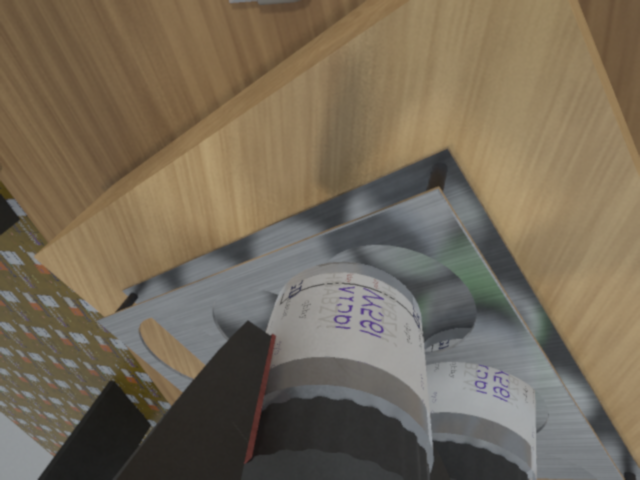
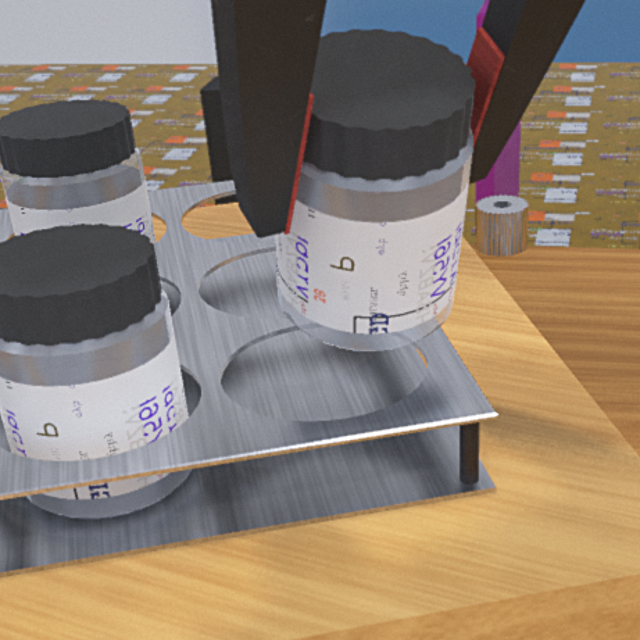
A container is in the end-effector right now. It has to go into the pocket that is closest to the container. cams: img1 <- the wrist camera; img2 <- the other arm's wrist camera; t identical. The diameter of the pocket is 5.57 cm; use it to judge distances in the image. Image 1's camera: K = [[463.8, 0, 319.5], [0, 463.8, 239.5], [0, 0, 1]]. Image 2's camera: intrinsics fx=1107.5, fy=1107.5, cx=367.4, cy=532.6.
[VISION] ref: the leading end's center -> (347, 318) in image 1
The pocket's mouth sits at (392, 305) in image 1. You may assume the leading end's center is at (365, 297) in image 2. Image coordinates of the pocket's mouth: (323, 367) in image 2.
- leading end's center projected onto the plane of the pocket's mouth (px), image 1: (359, 282)
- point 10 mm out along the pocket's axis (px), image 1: (386, 327)
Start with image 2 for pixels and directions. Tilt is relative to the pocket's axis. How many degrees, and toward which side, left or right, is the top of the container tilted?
5 degrees, right
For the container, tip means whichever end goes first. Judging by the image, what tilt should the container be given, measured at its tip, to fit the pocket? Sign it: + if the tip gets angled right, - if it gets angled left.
5°
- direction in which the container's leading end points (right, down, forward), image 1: [0.13, -0.52, 0.84]
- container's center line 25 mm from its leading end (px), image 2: (369, 216)
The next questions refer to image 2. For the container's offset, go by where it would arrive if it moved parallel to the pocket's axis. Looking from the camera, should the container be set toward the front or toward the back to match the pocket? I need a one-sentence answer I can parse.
It should be set toward the front.
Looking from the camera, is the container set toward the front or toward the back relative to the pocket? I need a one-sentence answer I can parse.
It is set toward the back.
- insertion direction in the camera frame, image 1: [0.31, -0.64, 0.70]
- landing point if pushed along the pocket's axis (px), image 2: (368, 351)
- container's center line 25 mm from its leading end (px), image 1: (340, 379)
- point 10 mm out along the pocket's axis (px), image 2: (321, 333)
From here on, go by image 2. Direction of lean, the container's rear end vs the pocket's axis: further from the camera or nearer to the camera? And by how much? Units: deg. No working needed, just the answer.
14° nearer
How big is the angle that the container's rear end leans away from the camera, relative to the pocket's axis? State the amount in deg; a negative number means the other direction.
-14
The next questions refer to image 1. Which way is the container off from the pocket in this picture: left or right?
left
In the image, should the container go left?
No
